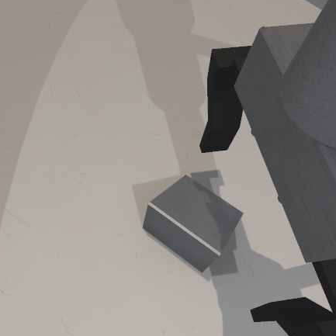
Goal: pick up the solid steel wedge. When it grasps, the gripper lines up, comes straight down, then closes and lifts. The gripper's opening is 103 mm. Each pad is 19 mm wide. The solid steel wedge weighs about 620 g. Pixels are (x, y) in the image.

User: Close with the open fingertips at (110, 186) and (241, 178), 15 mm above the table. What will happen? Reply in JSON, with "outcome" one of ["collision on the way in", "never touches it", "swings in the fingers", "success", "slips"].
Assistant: {"outcome": "slips"}
